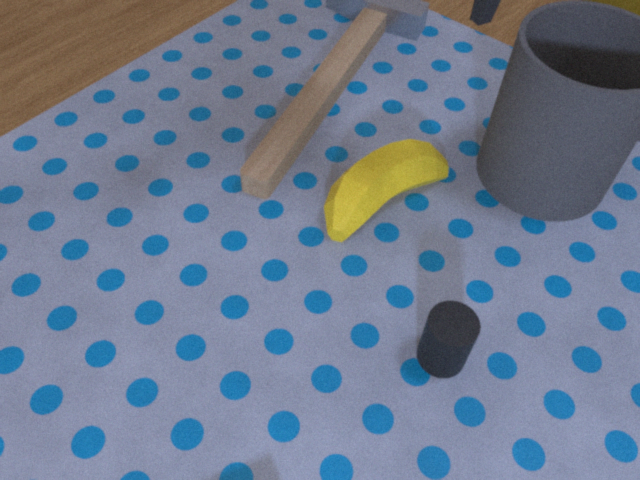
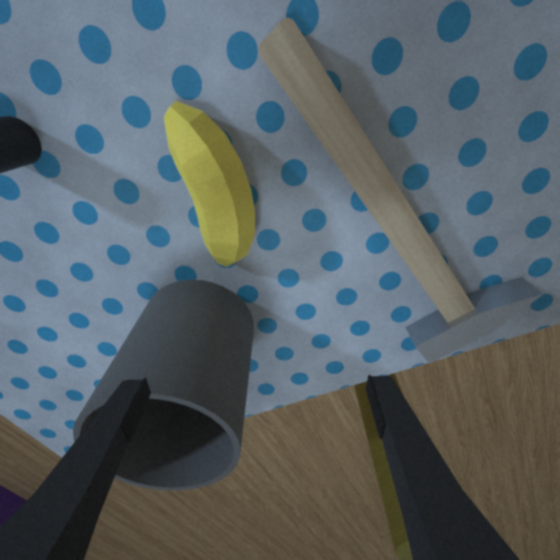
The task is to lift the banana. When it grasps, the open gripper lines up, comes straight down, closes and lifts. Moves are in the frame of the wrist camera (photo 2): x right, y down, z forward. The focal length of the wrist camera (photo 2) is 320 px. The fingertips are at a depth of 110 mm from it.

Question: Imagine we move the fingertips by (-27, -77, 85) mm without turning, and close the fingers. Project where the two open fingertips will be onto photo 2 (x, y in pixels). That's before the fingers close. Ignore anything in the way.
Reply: (162, 213) and (284, 210)

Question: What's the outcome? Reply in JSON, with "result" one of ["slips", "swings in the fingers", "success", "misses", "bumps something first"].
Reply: {"result": "success"}
